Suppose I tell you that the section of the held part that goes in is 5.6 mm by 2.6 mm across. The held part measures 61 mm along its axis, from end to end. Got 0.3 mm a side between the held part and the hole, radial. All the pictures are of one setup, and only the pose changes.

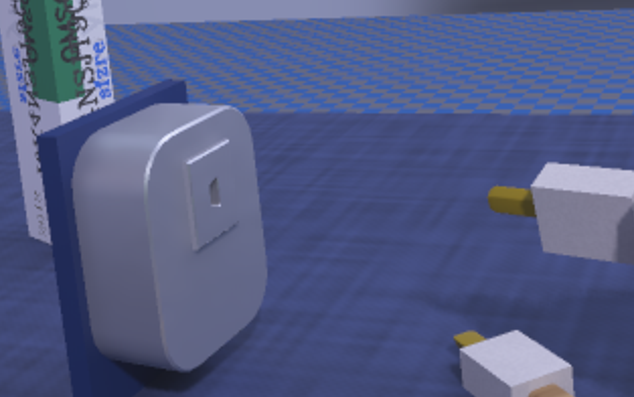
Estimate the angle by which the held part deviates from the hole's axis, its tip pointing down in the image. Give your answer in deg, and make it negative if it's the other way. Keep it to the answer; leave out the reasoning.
-2.3

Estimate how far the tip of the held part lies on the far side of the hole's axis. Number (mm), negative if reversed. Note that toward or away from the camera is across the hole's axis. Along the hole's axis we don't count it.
9

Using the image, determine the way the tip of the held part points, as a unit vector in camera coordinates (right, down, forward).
[-0.82, 0.01, 0.57]

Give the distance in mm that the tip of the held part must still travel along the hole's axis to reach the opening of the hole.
59 mm

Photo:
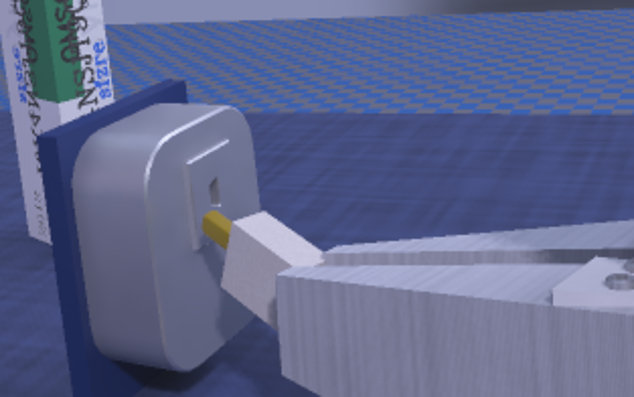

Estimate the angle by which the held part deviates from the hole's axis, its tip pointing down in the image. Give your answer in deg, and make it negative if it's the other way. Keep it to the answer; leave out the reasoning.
-23.3

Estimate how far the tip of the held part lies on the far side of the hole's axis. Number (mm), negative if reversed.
-10

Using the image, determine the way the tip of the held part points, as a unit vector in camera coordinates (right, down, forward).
[-0.69, -0.32, 0.65]

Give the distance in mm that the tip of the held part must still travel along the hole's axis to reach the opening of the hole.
5 mm

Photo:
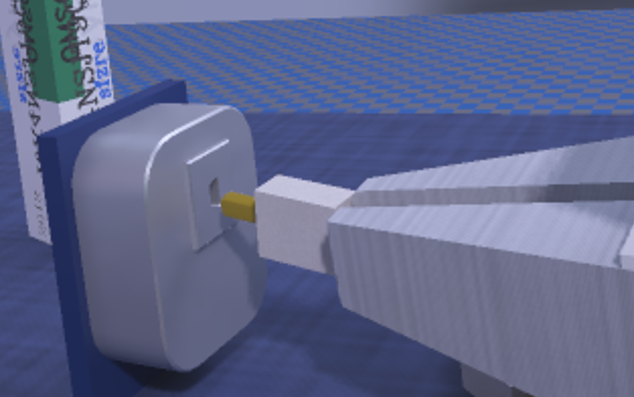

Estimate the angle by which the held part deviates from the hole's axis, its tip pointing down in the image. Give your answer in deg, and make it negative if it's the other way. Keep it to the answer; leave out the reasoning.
-6.4

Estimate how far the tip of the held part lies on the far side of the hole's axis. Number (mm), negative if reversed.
-3

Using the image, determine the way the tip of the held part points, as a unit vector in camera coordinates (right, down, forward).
[-0.84, -0.07, 0.54]

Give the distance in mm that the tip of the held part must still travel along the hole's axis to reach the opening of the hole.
4 mm

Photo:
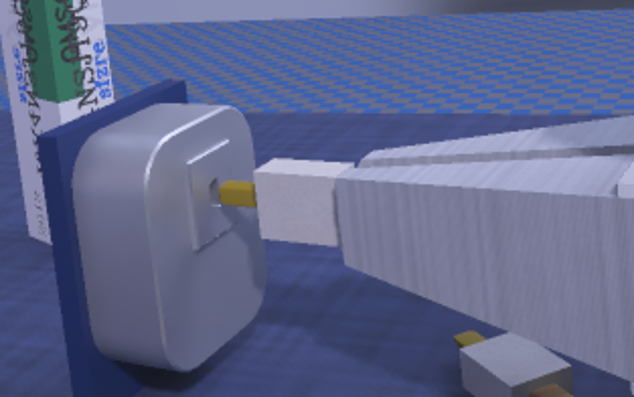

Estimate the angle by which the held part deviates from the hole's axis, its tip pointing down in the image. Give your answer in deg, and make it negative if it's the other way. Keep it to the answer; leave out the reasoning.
0.0

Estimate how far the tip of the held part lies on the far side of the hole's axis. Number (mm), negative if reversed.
0

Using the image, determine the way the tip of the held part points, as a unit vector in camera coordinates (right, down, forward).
[-0.87, 0.03, 0.49]

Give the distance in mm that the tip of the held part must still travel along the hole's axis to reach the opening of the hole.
2 mm

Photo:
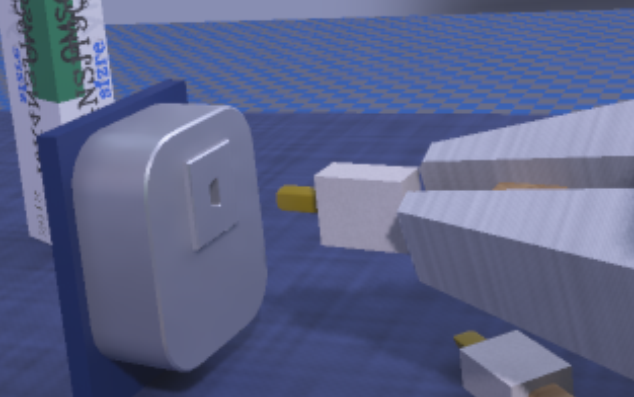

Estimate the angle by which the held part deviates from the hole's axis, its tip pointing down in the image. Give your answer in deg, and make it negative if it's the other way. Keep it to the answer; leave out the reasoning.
0.1

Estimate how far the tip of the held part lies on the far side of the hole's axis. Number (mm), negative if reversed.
0

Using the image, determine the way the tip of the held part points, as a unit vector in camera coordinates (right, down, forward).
[-0.87, 0.03, 0.49]

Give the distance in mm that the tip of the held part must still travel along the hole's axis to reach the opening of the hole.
16 mm

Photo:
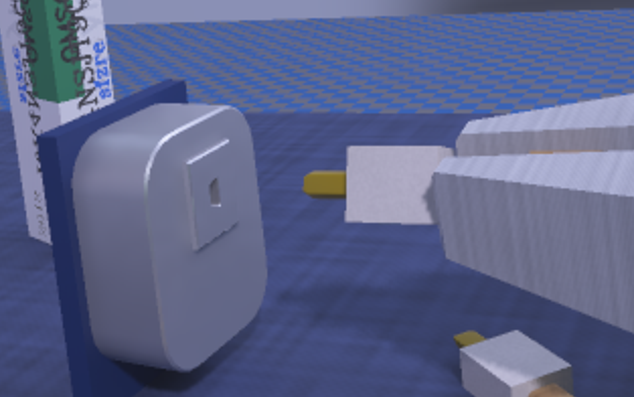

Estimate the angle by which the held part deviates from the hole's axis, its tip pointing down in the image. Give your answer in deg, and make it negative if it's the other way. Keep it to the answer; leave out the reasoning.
3.3

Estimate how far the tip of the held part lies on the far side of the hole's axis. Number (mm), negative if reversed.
-3

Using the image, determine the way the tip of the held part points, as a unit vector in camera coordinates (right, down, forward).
[-0.87, 0.09, 0.48]

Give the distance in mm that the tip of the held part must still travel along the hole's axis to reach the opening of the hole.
24 mm

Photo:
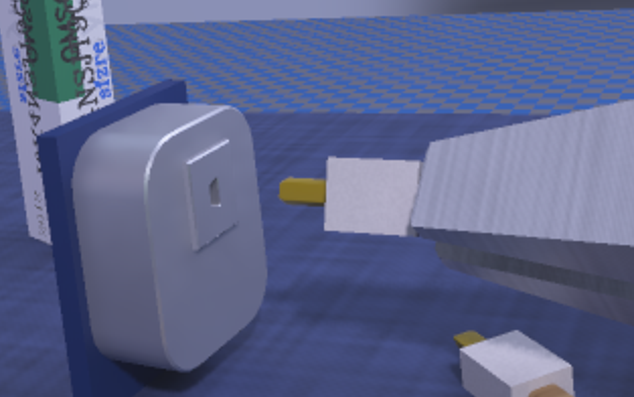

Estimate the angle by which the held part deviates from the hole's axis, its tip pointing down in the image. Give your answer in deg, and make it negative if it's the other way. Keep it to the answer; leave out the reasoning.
1.3

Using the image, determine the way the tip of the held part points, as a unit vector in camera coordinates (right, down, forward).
[-0.94, 0.02, 0.35]

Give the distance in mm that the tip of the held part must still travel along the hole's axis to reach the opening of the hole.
17 mm

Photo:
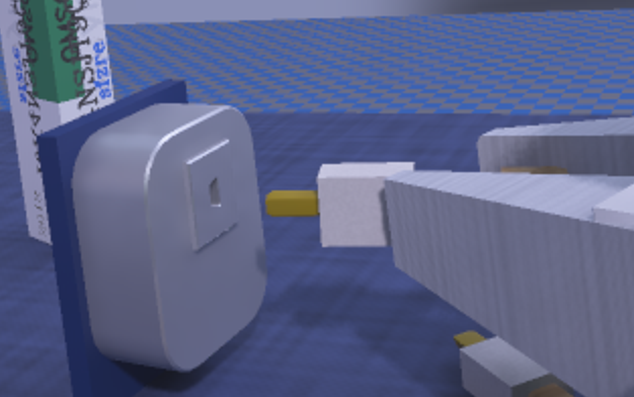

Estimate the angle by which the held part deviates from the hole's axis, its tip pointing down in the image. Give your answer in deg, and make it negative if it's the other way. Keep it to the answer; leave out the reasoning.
5.7

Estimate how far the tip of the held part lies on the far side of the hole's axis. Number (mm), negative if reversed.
-3

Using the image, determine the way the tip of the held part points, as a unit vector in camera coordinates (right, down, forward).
[-0.99, 0.05, 0.14]

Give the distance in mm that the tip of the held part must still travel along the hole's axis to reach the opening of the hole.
15 mm
